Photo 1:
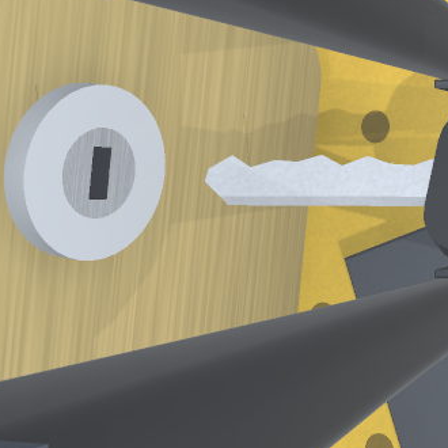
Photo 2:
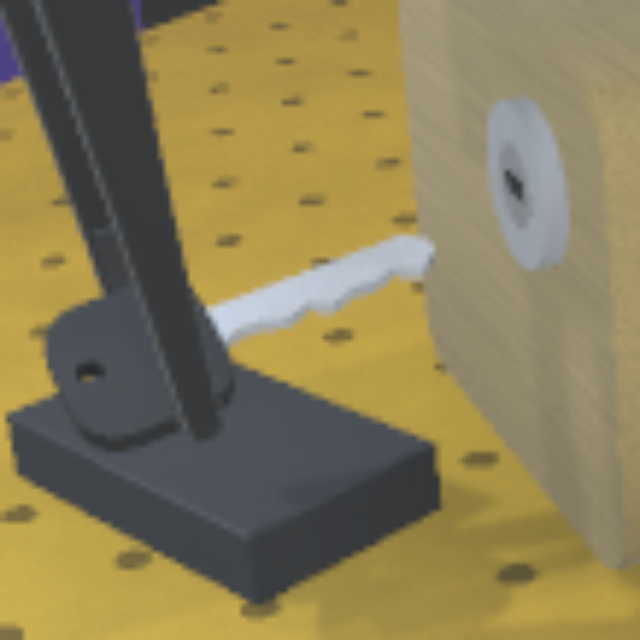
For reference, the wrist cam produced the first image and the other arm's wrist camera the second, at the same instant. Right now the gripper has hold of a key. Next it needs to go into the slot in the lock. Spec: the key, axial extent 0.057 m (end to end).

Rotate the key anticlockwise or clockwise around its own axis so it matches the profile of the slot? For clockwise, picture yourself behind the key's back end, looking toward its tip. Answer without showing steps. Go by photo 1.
Anticlockwise

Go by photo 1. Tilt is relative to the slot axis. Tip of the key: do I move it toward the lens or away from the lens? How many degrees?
Away from the lens, 7°

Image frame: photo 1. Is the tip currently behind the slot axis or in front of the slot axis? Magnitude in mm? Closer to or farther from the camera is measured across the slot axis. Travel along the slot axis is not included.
Behind, 6.9 mm

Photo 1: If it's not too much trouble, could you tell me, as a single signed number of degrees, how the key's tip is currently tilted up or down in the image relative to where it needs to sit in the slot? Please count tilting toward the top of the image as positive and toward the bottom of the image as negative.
-7°

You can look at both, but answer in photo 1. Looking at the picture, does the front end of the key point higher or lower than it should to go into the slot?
lower

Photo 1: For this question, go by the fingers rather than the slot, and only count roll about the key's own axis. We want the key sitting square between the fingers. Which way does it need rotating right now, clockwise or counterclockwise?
It needs rotating counterclockwise, by 30°.

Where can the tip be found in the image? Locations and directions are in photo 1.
(211, 179)

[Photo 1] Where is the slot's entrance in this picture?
(100, 173)

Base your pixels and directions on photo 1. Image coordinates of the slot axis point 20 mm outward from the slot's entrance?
(214, 189)

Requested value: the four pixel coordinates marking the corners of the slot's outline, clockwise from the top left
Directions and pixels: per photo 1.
(93, 146), (111, 147), (106, 199), (88, 199)

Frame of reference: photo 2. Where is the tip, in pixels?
(431, 249)

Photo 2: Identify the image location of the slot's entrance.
(514, 185)

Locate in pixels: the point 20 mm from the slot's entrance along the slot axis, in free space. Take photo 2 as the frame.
(381, 210)

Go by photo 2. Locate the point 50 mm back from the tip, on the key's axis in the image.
(106, 375)

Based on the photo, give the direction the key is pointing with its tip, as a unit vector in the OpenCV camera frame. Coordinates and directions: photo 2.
[0.88, -0.33, 0.34]

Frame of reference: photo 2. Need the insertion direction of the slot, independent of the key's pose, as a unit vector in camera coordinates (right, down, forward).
[0.94, -0.17, 0.28]

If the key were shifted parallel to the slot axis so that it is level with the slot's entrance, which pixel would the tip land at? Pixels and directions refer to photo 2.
(519, 232)

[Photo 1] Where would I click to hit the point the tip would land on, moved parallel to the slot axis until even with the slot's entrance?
(138, 169)
